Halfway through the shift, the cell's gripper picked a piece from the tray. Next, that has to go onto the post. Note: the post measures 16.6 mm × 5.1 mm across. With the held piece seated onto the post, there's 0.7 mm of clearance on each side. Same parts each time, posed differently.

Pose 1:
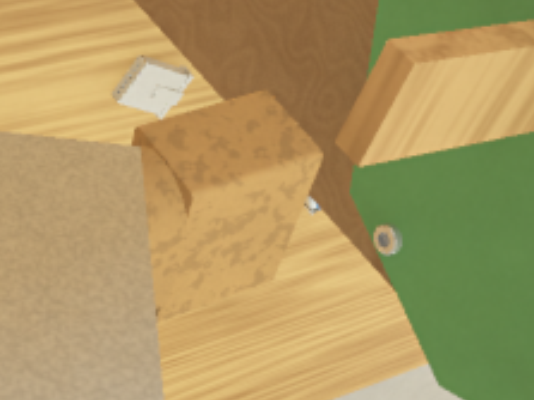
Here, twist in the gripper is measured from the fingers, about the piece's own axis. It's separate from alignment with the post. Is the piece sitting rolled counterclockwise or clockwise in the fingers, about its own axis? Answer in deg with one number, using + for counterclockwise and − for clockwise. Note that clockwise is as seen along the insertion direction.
-2
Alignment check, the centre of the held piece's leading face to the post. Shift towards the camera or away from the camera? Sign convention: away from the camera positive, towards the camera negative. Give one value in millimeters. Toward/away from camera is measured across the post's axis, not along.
-10.0
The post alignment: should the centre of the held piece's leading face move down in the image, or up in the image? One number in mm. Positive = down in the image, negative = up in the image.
-8.0
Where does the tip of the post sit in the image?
(372, 104)

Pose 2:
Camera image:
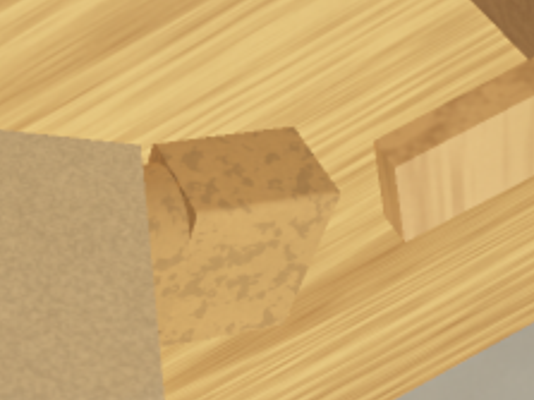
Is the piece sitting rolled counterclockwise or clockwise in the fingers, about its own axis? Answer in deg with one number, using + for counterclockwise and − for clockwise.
0
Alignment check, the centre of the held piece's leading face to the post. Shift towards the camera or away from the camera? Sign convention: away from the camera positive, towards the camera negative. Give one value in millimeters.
+0.7
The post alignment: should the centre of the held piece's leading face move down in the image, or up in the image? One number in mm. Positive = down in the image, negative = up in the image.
+2.0
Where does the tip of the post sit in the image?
(389, 193)

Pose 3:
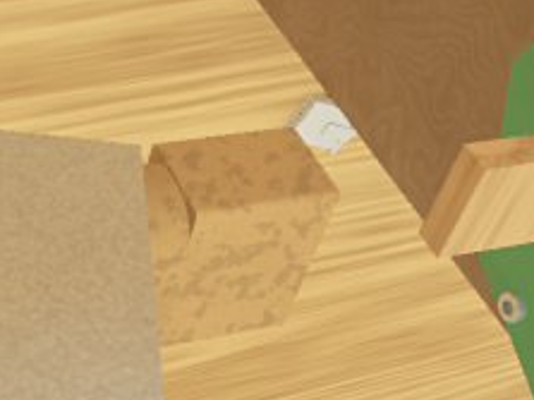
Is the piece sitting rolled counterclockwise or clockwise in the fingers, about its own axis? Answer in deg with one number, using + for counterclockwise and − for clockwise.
0
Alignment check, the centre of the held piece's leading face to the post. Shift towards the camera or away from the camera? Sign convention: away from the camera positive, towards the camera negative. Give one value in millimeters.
0.0
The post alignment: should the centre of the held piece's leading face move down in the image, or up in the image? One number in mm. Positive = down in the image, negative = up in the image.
0.0
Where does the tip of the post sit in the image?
(450, 202)

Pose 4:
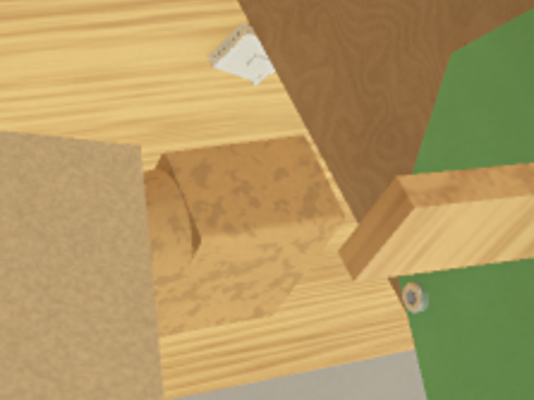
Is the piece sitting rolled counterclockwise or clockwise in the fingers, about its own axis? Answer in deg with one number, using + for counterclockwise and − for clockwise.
-12
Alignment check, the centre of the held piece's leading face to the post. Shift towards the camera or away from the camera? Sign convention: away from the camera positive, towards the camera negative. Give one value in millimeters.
-0.9
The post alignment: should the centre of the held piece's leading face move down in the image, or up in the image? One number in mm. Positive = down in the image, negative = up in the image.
+1.5
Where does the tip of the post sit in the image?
(374, 230)

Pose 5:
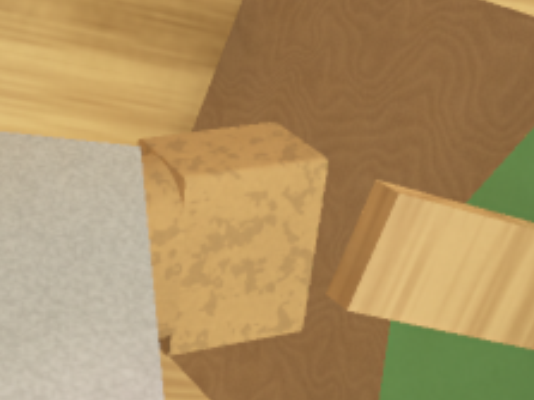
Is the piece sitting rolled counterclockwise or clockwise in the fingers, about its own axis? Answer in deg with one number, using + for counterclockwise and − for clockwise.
+19
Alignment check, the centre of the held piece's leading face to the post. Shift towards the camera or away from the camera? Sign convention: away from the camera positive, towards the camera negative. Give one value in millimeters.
-2.0
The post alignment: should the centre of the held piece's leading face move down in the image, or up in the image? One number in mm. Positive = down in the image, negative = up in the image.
+0.1
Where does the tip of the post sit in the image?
(361, 245)

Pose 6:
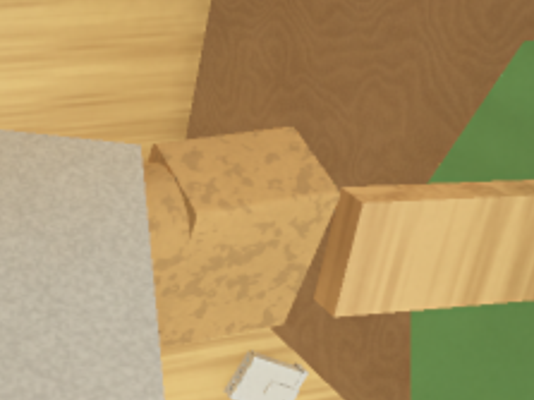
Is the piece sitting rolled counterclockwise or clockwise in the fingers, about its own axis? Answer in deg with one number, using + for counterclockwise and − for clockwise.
0
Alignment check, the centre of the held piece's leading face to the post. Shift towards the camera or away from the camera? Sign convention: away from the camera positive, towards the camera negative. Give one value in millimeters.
+2.0
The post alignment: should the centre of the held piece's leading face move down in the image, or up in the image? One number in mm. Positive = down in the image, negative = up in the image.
+3.5
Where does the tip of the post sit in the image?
(337, 252)
